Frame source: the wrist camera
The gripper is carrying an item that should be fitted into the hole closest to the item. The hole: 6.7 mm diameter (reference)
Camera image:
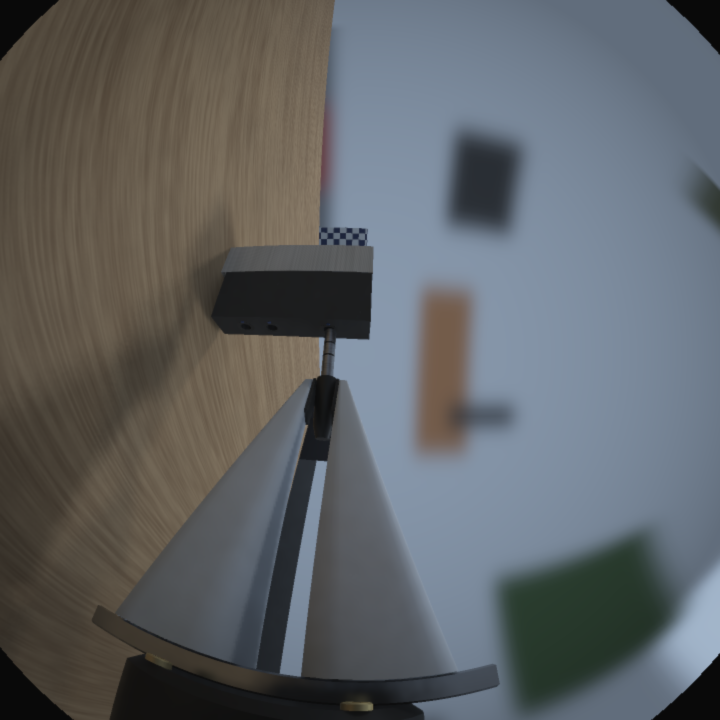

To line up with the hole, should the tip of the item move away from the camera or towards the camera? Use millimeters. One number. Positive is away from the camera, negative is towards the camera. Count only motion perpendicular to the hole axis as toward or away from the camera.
+3
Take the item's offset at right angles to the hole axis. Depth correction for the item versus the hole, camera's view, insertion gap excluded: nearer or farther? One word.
farther
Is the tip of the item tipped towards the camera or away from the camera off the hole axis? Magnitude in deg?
6° away
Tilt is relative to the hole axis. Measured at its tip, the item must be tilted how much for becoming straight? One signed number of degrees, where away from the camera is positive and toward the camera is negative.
-6°
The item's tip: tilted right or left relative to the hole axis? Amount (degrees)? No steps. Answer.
1° left
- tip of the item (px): [331, 330]
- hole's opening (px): [328, 329]
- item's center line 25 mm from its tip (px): [327, 370]
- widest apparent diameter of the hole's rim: 12 px
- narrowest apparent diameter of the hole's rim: 6 px
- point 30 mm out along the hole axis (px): [323, 379]
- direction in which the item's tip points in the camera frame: [0.02, -0.86, 0.50]
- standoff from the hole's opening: 2 mm
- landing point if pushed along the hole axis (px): [331, 327]
